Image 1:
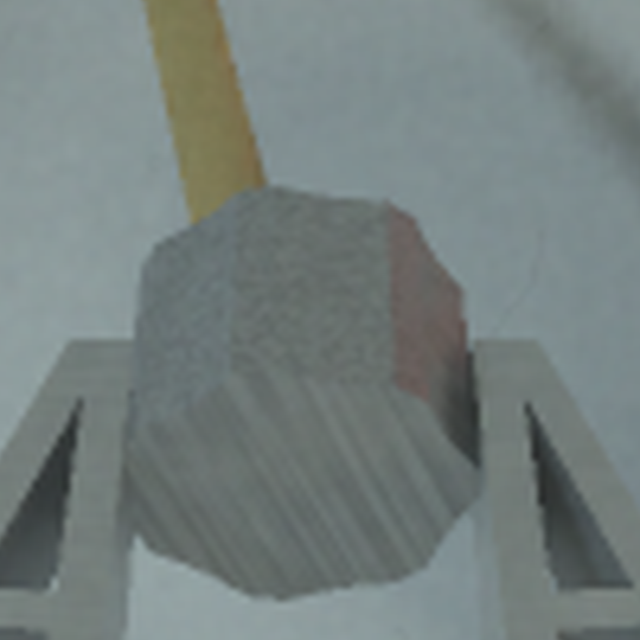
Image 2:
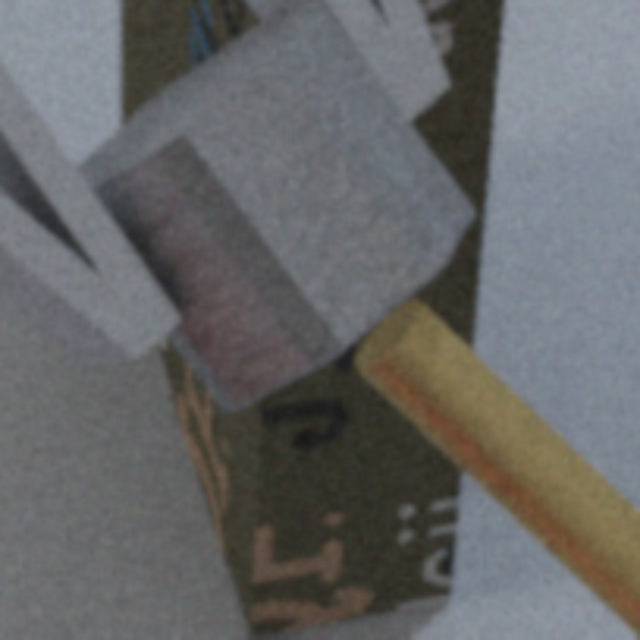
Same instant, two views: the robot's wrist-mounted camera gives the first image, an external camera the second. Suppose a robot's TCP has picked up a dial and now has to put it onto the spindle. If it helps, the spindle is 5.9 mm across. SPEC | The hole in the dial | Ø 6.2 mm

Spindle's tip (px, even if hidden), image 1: [254, 305]
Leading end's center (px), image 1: [299, 303]
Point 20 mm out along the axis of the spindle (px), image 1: [312, 526]
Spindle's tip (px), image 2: [387, 334]
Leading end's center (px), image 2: [344, 309]
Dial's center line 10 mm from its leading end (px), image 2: [249, 180]
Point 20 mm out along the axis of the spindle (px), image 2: [162, 119]
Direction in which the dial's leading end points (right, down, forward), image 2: [0.60, 0.80, 0.07]
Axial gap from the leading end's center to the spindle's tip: 4.3 mm
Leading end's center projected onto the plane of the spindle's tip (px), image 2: [394, 356]
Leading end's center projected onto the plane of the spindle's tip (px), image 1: [287, 259]
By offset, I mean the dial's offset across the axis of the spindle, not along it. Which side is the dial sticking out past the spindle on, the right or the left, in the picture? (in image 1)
right
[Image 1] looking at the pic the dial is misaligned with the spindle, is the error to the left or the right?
to the right
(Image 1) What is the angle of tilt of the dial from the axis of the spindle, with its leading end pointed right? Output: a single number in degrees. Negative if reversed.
+10
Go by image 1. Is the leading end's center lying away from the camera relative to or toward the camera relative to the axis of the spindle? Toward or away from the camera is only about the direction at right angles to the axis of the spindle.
Toward
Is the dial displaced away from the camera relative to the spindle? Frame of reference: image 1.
No
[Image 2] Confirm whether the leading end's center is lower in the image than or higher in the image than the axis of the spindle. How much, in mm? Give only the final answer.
Lower, 0.7 mm
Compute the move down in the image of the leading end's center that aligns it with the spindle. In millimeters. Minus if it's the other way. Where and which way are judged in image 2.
-0.7
